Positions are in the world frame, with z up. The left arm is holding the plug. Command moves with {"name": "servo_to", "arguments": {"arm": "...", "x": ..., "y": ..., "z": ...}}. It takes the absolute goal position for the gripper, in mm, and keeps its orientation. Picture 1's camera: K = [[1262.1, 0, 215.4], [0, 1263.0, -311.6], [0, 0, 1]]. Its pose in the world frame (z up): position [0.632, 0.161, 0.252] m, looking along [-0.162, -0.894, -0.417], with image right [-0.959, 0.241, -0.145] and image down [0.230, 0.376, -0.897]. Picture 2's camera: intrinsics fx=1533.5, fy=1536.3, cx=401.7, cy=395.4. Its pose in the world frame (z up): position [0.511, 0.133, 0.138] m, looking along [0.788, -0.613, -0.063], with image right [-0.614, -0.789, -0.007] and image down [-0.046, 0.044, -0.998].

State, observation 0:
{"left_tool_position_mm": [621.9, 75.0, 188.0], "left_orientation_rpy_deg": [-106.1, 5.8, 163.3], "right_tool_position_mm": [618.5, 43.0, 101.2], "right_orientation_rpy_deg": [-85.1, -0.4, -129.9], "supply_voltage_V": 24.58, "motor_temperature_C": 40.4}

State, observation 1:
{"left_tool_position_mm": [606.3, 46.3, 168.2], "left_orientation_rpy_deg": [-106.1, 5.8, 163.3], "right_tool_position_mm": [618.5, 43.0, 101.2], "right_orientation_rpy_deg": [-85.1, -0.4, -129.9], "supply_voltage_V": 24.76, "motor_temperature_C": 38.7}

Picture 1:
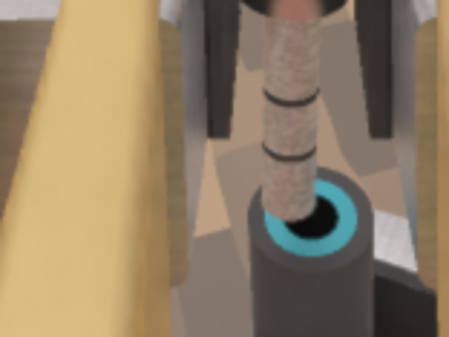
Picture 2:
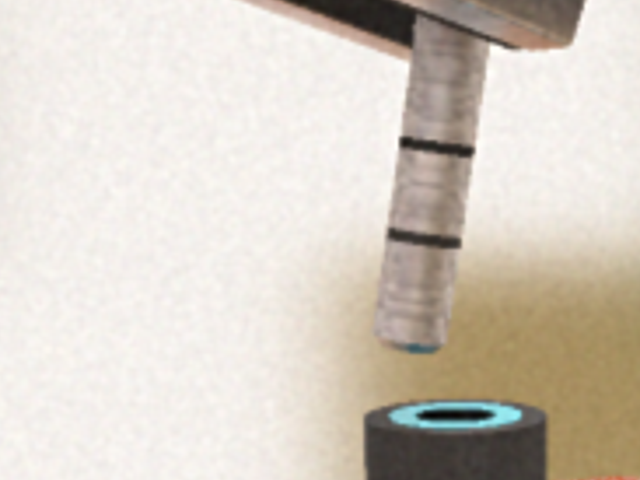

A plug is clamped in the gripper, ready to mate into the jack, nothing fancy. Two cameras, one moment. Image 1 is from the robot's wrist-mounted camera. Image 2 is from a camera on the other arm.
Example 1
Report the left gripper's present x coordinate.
606.3 mm
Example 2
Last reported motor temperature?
38.7 C
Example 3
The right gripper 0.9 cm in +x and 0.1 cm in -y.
{"name": "servo_to", "arguments": {"arm": "right", "x": 627.5, "y": 42.0, "z": 101.2}}
